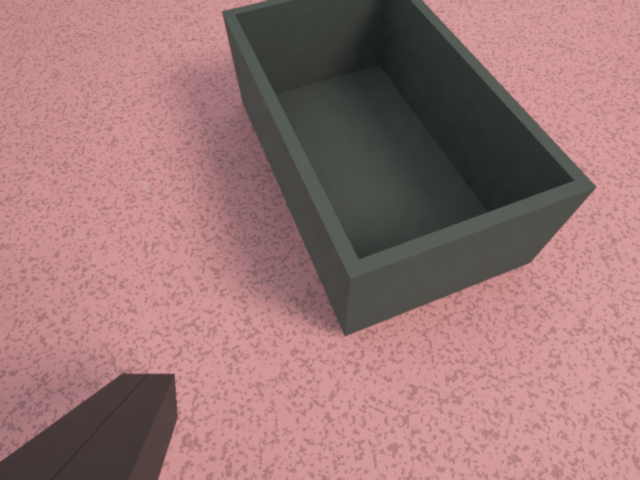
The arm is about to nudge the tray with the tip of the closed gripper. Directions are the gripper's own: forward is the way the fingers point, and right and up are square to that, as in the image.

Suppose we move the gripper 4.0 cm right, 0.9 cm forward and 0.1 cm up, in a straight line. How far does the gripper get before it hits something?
All the way

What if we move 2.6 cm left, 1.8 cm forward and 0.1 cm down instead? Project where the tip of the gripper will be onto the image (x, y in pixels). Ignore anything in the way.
[87, 361]

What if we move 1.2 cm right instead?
[203, 392]
